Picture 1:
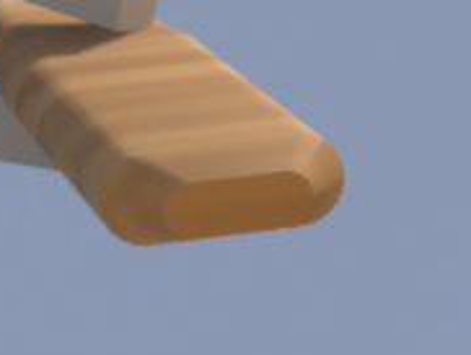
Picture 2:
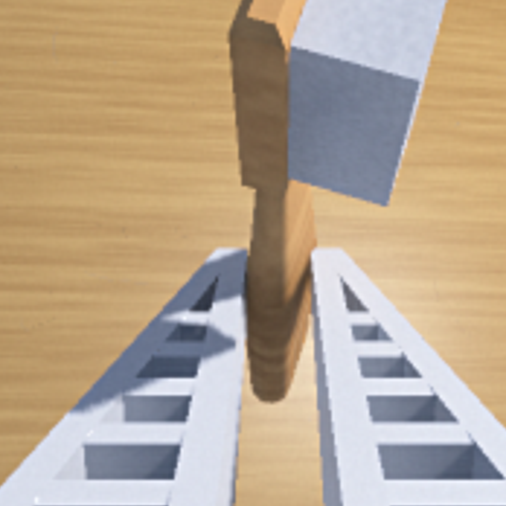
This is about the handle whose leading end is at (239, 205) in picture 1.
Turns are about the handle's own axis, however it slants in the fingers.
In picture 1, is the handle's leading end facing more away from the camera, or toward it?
toward

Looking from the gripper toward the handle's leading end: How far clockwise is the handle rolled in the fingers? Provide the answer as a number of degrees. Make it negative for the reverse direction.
18

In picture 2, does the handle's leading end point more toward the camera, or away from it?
away
